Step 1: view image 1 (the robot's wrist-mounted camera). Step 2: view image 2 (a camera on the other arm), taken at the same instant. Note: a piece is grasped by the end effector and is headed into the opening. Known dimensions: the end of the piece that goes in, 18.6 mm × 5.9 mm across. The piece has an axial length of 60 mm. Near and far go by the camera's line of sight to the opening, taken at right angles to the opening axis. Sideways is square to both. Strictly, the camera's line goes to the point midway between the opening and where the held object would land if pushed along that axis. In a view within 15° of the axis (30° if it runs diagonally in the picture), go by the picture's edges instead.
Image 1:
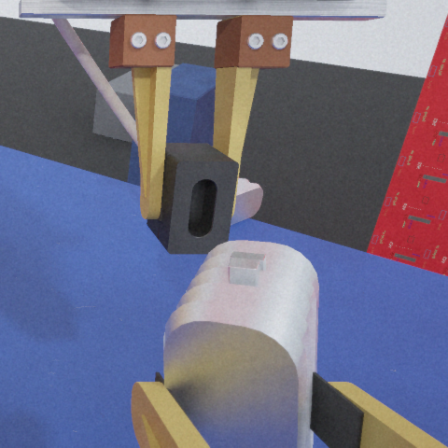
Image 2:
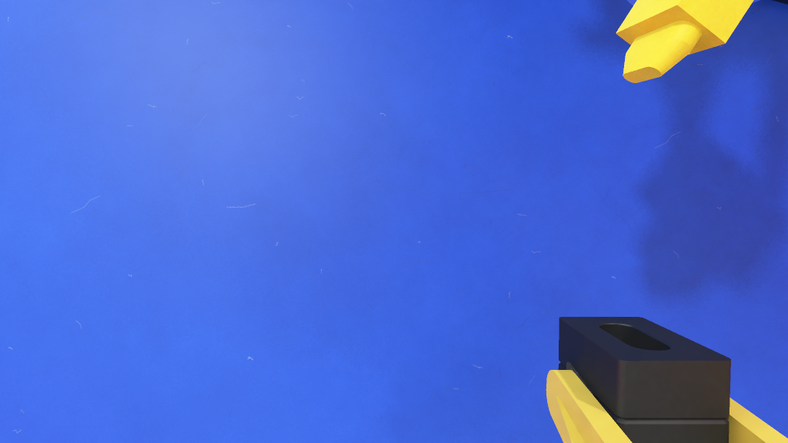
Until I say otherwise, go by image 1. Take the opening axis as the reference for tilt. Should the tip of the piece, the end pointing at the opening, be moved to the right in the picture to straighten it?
No

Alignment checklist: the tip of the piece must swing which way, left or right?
left

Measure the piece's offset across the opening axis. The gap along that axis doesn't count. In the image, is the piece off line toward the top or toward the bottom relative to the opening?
Toward the bottom

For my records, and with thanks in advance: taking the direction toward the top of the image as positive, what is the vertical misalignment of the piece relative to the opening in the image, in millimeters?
-4.1 mm

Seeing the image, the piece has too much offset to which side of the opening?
The left

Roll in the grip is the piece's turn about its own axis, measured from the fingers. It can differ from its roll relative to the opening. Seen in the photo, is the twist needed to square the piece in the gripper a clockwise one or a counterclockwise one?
It's a clockwise twist.

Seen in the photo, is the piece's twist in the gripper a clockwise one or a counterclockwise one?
It's a counterclockwise twist.

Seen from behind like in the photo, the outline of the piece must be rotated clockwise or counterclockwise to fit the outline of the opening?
clockwise

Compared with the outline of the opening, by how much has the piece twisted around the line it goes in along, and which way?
Anticlockwise, 7.5°.
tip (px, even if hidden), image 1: (271, 300)
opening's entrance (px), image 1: (202, 209)
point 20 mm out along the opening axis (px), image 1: (227, 231)
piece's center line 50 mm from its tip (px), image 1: (237, 412)
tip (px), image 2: (641, 75)
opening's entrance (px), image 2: (632, 335)
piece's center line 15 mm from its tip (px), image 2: (680, 15)
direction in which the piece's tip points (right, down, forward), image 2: [-0.54, 0.84, 0.04]
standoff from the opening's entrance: 55.2 mm
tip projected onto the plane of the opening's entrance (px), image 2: (636, 330)
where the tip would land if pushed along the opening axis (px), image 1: (192, 220)

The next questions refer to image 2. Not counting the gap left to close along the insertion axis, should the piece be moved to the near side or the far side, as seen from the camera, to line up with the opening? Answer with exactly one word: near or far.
near

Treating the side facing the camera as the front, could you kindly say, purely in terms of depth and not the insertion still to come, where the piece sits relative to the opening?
Behind it

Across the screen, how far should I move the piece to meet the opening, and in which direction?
0.8 mm to the left
